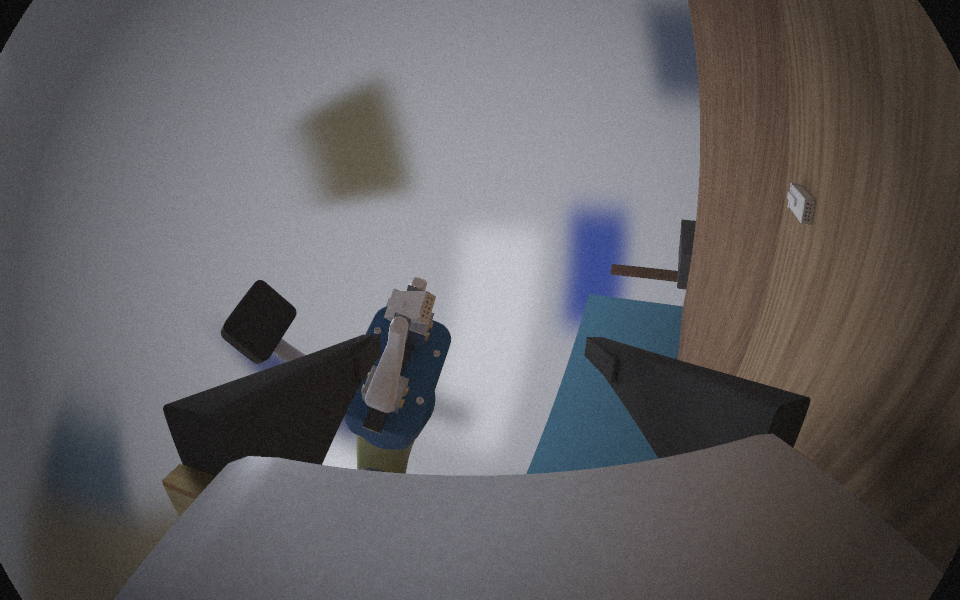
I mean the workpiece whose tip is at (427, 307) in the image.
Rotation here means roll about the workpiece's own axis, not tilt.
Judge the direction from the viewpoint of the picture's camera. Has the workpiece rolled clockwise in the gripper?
No
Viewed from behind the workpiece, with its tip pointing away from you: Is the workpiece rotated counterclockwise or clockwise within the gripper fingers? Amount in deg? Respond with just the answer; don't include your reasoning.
18° clockwise
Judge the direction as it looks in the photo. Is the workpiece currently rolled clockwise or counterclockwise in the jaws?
Counterclockwise
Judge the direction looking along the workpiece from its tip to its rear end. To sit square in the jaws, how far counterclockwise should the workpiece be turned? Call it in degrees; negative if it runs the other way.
-18
